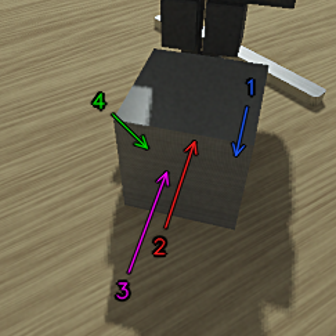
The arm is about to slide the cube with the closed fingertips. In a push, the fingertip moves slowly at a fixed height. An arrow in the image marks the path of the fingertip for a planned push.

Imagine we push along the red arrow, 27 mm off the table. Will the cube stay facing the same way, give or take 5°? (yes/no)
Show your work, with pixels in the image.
The push goes from [165, 227] to [194, 142].
In the image, it goes mostly up.
The center of mass is at [193, 137].
The push's line passes through the center of mass.
Pushing up, through the center of mass, slides it with almost no turn.
Answer: yes
